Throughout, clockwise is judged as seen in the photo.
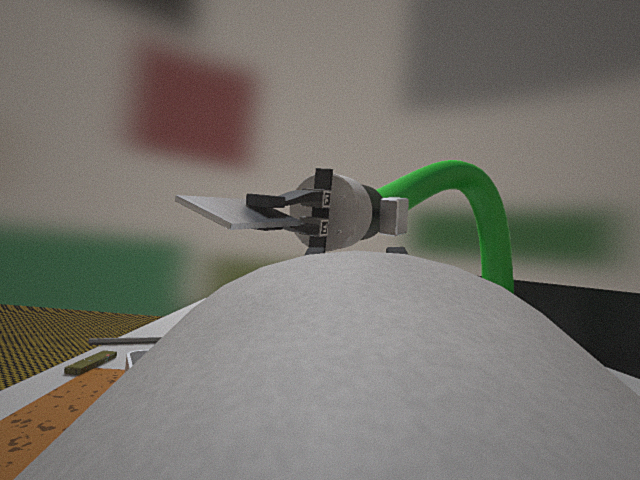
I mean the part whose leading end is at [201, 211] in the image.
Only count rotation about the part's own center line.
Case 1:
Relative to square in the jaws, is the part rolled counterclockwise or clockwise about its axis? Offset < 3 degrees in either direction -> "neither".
clockwise
